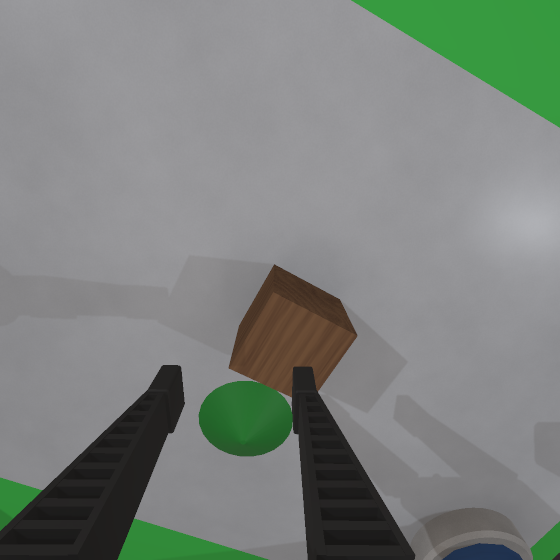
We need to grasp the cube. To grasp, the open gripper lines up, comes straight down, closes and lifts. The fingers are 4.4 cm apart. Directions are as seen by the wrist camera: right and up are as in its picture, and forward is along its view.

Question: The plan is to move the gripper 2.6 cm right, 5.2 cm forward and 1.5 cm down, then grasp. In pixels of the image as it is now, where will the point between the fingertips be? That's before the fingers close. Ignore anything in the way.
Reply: (296, 381)

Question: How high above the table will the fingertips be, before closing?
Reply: 2.8 cm

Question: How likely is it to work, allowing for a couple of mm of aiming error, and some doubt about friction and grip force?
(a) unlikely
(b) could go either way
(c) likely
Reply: a

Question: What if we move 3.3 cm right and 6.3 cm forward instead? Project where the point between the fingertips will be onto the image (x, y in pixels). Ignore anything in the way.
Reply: (306, 351)

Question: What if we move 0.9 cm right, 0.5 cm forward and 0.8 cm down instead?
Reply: (260, 401)

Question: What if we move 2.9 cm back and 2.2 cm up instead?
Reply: (225, 345)

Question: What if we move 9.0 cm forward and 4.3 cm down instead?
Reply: (255, 405)

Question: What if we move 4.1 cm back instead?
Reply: (218, 435)

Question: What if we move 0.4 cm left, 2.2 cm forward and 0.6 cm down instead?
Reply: (235, 381)

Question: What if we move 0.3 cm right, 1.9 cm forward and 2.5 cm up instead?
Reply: (250, 318)
